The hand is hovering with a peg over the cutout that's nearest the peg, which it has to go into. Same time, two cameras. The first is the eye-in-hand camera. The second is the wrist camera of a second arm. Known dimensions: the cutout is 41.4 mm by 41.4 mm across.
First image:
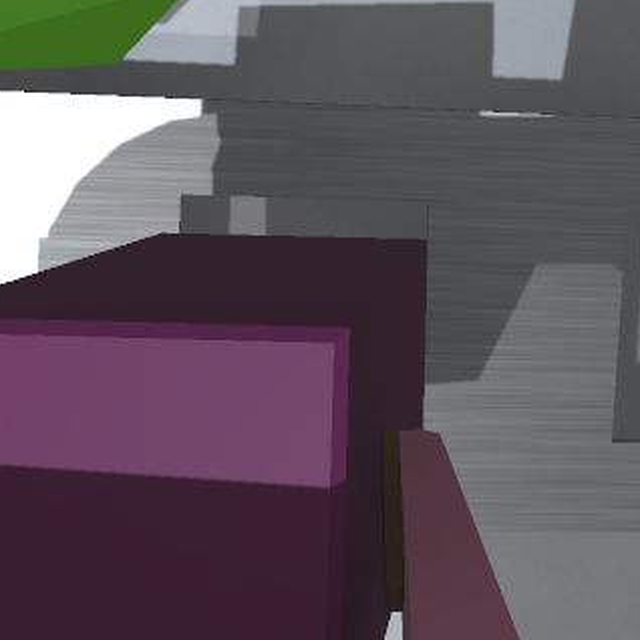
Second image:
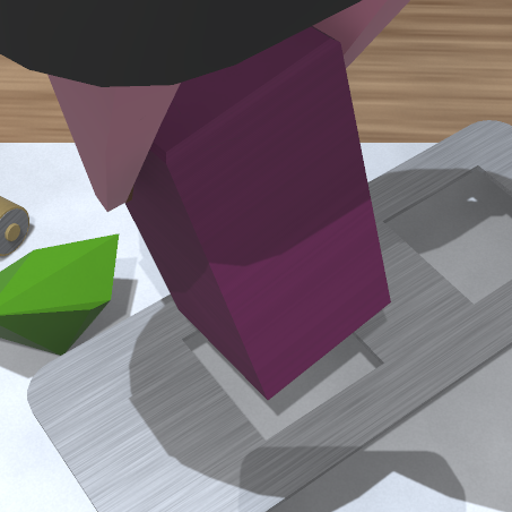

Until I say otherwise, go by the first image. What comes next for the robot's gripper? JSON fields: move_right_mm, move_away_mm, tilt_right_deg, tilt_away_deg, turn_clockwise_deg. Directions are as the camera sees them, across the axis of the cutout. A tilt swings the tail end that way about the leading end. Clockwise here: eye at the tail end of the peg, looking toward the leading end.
{"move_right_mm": 0.4, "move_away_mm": -1.5, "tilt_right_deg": 9, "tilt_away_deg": 6, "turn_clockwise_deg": 2}
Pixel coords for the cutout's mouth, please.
(300, 319)
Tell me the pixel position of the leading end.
(291, 370)
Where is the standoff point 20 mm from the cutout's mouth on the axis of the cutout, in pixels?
(295, 356)
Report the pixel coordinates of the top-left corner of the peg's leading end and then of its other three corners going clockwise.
(171, 240), (420, 246), (414, 502), (162, 494)
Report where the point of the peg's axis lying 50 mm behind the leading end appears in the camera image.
(207, 457)
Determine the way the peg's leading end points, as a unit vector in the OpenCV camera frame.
[0.03, 0.06, 1.00]
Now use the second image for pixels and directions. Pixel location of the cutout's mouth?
(281, 350)
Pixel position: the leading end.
(282, 308)
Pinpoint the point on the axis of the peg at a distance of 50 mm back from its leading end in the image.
(235, 175)
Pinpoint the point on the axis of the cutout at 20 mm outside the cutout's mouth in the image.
(280, 308)
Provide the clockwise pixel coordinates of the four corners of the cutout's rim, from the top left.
(181, 339), (295, 271), (384, 362), (265, 440)
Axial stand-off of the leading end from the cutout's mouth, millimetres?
22 mm
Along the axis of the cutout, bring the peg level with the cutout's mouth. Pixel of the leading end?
(283, 355)
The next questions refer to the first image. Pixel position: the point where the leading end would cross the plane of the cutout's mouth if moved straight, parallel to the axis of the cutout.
(297, 327)
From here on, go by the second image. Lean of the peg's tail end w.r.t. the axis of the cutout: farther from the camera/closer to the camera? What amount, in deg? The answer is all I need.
Farther, 1°
